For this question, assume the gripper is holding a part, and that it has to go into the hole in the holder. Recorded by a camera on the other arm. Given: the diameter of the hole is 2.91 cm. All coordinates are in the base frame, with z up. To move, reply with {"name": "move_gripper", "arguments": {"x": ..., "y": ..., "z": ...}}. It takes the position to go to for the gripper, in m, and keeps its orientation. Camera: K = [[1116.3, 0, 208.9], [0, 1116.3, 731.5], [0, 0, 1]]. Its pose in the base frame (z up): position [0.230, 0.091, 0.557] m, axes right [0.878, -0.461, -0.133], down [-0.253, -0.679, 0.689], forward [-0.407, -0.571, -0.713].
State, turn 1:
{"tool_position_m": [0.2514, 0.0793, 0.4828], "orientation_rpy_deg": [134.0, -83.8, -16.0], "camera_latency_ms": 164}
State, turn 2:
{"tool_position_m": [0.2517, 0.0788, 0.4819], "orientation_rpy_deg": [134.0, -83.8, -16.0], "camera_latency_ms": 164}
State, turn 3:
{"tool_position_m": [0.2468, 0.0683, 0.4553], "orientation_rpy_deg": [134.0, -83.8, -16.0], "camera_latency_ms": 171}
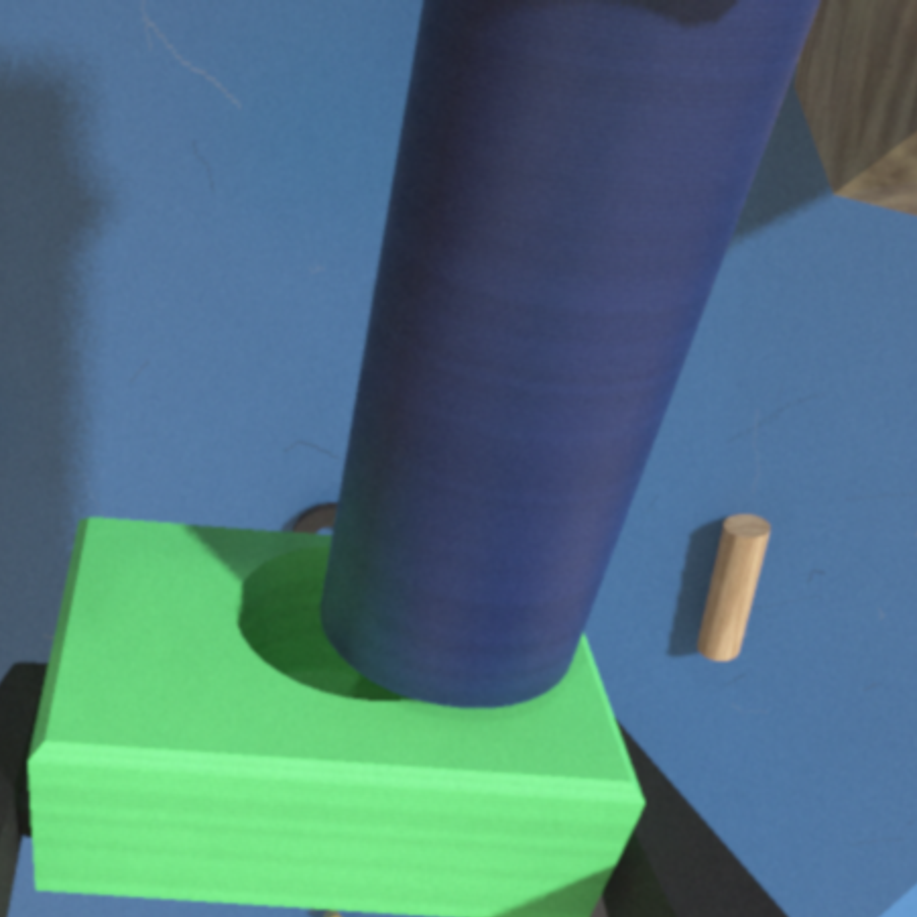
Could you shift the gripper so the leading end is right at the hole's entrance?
{"name": "move_gripper", "arguments": {"x": 0.2376, "y": 0.0705, "z": 0.4523}}
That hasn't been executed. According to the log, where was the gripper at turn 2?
[0.2517, 0.0788, 0.4819]
